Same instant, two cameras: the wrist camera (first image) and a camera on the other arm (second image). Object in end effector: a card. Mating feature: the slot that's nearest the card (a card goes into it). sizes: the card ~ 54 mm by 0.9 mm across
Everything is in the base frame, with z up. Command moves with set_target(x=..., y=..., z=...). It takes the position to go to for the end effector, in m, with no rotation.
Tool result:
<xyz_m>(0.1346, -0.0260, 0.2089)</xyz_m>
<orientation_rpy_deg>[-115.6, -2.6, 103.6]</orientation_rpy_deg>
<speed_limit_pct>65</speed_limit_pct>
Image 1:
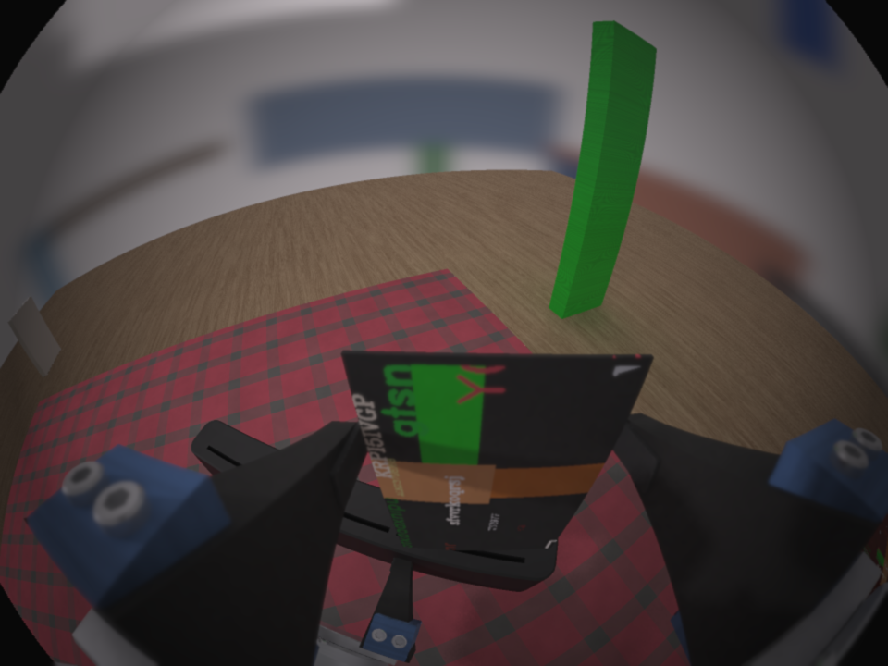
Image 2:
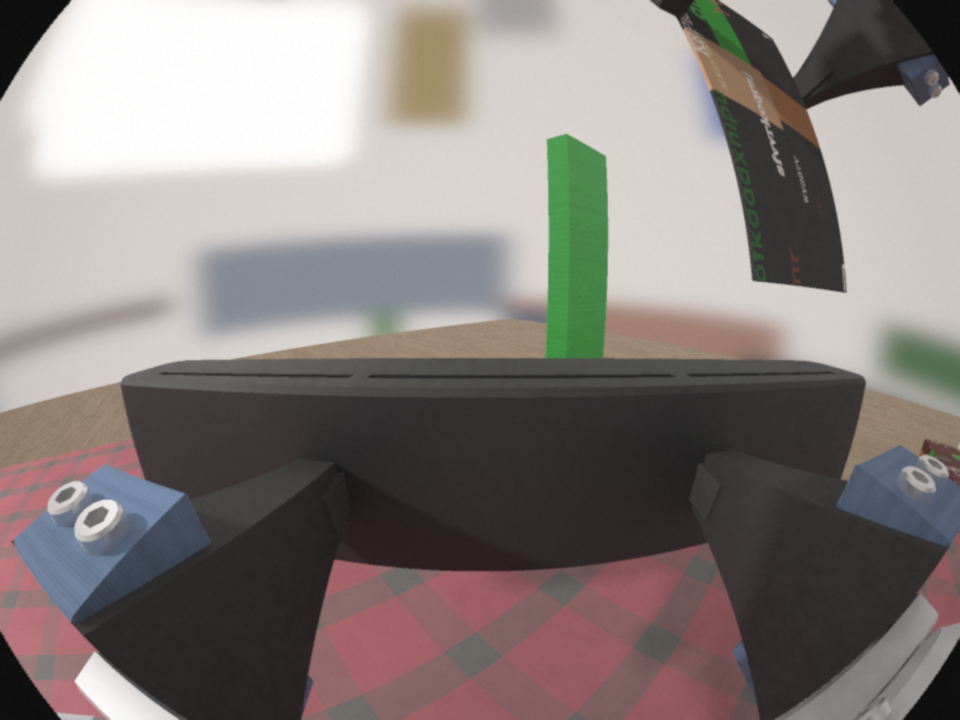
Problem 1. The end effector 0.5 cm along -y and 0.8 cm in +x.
set_target(x=0.1426, y=-0.0310, z=0.2089)
